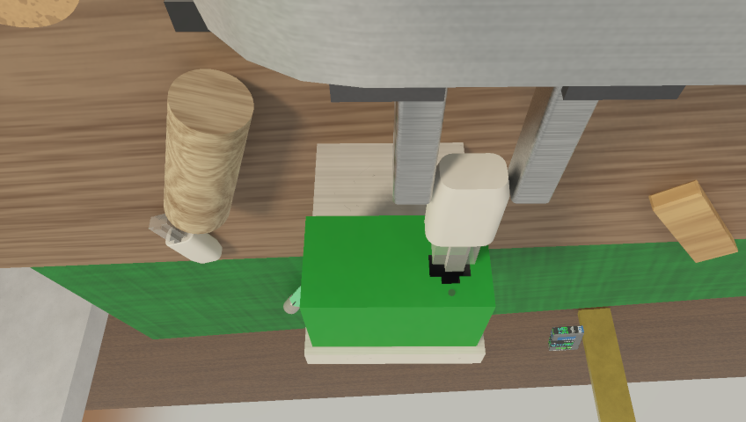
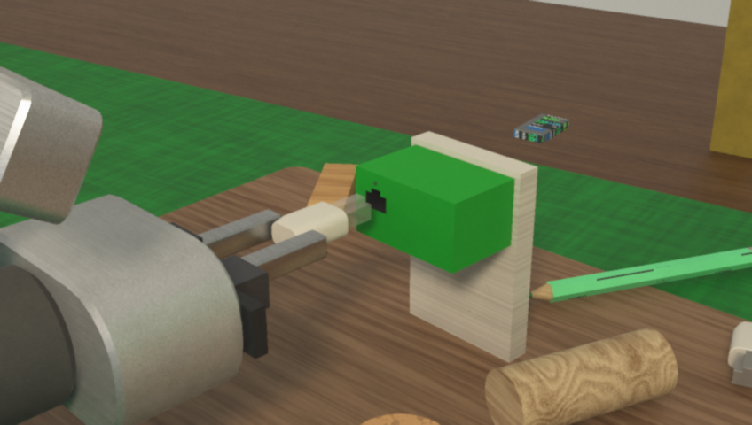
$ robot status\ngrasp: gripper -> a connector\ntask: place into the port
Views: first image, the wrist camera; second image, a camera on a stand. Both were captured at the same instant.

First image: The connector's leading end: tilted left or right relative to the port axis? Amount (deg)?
0.1° left
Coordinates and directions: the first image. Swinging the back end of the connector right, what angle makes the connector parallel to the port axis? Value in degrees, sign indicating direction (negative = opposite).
-0.1
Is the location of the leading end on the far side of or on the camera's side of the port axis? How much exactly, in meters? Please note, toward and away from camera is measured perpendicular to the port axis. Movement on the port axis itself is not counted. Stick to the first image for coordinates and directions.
0.0001 m to the camera's side
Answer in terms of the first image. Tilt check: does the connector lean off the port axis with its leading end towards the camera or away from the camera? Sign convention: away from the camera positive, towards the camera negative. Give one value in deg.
0.1
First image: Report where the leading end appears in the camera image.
(452, 253)
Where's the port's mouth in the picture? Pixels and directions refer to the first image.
(449, 265)
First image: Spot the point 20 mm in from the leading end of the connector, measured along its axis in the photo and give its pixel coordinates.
(461, 217)
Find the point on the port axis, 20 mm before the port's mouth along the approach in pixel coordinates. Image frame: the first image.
(457, 232)
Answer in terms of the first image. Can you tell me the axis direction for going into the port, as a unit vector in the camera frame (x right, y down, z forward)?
[0.01, 0.51, 0.86]
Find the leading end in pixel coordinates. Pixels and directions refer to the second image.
(361, 207)
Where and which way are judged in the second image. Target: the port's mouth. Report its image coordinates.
(375, 202)
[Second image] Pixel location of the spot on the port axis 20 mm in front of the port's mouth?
(339, 216)
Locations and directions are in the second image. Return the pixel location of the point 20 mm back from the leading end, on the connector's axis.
(324, 221)
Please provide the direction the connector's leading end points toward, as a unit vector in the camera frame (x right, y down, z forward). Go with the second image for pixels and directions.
[0.72, -0.29, 0.63]
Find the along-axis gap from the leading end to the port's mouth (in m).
0.0079
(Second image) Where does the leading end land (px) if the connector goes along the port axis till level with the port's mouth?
(375, 202)
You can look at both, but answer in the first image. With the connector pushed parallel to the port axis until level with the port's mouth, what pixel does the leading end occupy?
(449, 265)
